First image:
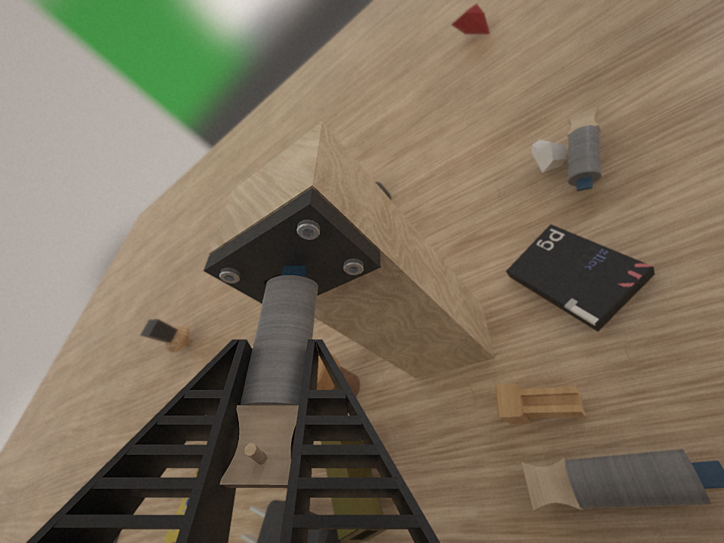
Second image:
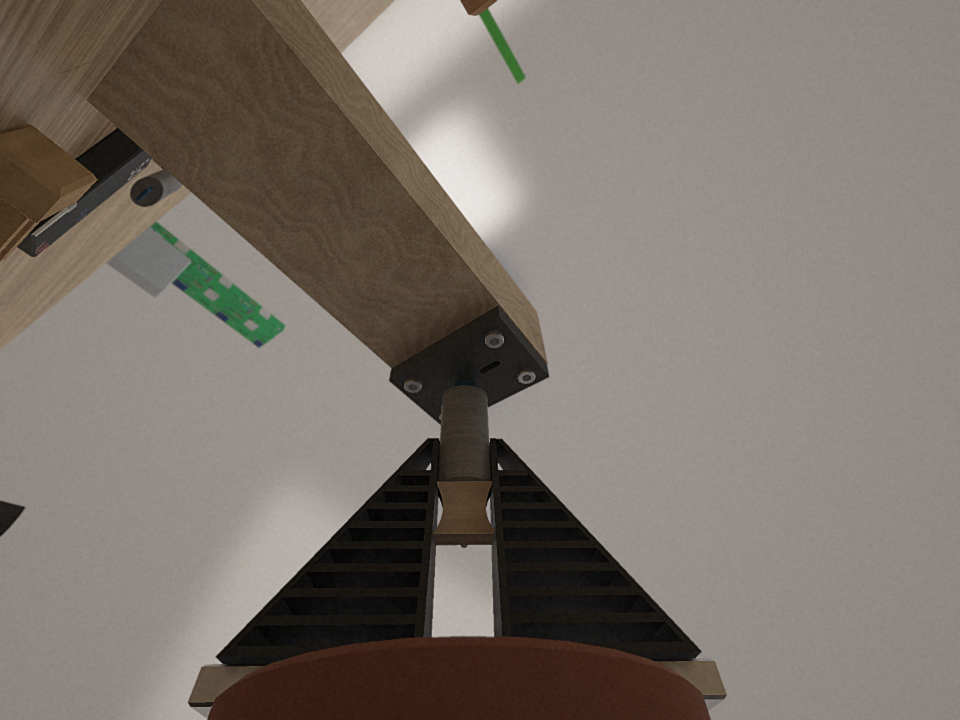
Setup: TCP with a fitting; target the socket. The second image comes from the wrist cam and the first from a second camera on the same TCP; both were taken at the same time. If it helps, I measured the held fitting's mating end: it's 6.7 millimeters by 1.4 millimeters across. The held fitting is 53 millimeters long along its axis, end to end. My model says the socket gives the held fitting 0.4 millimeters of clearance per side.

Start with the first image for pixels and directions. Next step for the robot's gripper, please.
Turn the fitting 36.7° counterclockwise, as seen from its back end. Shift the fitting 6 mm left and 8 mm farther from the camera. Then push it straight in.

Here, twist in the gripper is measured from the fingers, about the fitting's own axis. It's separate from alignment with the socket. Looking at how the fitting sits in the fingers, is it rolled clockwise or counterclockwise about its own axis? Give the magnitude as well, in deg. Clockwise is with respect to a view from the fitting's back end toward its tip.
0.0°

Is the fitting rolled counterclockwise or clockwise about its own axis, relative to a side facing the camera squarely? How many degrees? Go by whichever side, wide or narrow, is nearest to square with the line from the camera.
Counterclockwise, 14.3°
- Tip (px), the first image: (295, 267)
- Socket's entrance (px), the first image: (272, 279)
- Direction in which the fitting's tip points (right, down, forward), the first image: [0.01, -0.79, 0.62]
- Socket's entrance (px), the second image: (489, 367)
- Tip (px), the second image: (464, 382)
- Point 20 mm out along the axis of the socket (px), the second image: (492, 414)
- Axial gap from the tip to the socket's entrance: 0 mm
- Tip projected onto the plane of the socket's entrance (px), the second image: (464, 381)
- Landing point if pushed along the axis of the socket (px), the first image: (295, 266)

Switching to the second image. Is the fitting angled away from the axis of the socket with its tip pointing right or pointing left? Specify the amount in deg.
0.0°
